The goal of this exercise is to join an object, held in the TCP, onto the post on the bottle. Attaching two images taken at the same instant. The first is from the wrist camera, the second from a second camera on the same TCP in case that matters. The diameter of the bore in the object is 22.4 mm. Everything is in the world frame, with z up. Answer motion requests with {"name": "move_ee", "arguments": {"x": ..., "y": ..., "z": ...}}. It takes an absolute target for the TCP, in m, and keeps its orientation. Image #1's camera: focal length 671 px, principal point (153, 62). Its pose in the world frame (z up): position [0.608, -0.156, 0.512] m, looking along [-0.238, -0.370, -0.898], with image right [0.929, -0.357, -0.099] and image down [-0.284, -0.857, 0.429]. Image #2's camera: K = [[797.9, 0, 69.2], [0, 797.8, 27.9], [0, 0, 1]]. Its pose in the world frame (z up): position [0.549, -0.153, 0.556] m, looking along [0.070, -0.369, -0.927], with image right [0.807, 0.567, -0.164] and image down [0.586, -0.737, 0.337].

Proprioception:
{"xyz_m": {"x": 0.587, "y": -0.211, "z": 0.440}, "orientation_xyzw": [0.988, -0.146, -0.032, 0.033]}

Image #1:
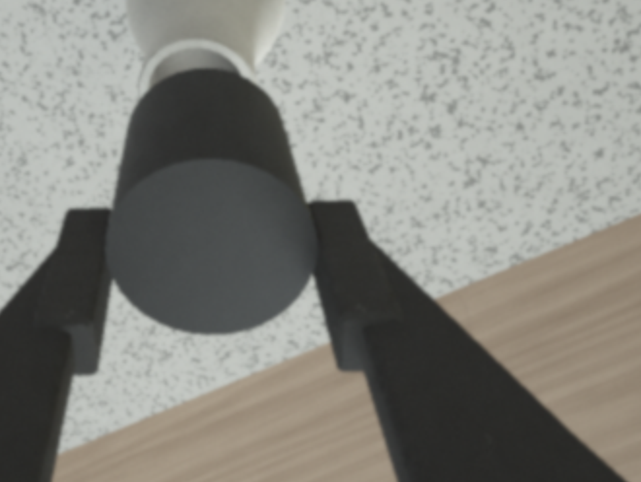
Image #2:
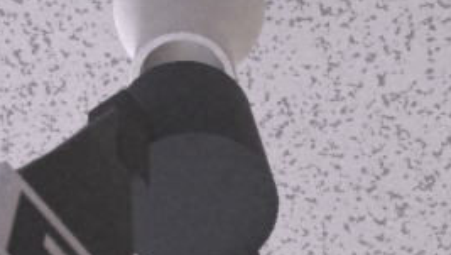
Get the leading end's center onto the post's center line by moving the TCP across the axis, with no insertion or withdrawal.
{"name": "move_ee", "arguments": {"x": 0.585, "y": -0.210, "z": 0.440}}

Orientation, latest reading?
[0.988, -0.146, -0.032, 0.033]
